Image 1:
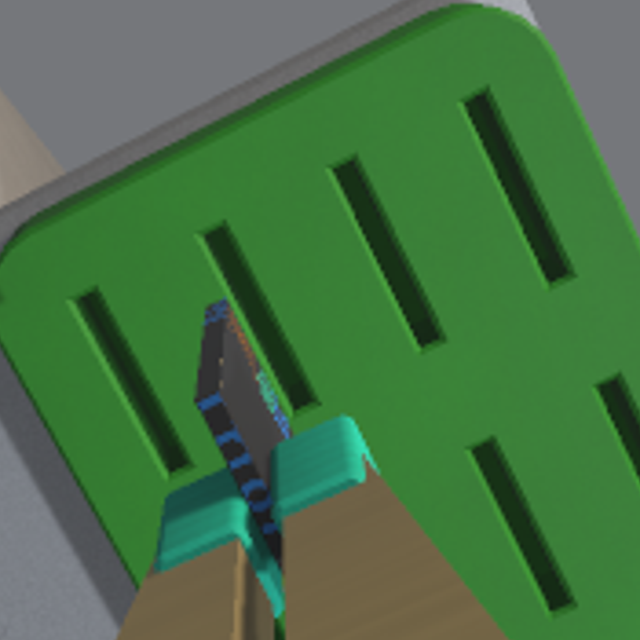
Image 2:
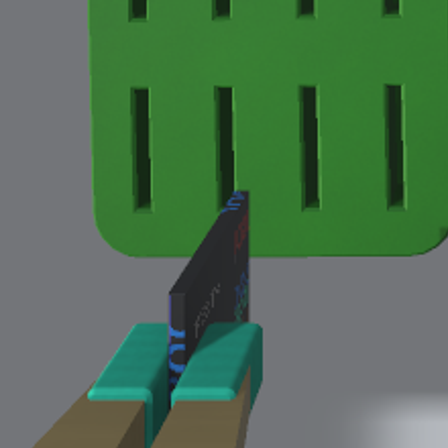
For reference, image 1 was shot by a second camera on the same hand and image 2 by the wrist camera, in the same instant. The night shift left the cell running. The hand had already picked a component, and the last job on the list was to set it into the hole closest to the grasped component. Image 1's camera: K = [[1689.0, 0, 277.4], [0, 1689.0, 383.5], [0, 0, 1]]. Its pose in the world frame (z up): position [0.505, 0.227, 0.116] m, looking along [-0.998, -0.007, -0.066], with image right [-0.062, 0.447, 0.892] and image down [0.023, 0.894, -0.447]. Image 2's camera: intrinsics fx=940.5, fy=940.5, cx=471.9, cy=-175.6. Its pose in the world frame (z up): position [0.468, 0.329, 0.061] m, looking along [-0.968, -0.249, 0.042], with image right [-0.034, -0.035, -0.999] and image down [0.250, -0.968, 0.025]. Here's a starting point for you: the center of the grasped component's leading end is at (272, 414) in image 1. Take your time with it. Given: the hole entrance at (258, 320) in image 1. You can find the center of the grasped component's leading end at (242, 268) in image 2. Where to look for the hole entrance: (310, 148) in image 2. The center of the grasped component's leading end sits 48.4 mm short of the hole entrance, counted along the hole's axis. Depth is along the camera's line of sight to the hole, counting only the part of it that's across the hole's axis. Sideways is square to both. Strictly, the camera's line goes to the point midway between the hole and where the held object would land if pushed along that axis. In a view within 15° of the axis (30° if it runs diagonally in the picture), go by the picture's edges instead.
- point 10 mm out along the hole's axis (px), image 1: (262, 338)
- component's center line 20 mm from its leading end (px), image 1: (274, 482)
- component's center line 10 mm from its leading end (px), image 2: (225, 301)
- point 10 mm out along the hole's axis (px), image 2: (299, 166)
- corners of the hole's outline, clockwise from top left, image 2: (301, 87), (315, 87), (318, 208), (304, 208)
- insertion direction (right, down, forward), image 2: [0.04, 0.00, 1.00]
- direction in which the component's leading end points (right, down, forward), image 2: [0.00, 0.00, 1.00]
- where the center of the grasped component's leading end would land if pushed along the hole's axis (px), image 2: (310, 155)
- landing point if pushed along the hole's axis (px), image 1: (253, 309)
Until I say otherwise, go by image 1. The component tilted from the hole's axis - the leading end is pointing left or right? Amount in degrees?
2° right
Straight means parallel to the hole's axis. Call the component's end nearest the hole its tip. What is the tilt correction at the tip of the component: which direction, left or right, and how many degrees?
Left, 2°
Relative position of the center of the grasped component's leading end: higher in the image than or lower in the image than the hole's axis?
higher
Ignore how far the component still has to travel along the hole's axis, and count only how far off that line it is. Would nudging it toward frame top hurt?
Yes
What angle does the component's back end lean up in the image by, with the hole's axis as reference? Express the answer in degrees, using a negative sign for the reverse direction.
-1
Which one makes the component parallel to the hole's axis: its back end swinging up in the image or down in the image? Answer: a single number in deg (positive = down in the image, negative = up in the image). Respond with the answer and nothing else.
-1
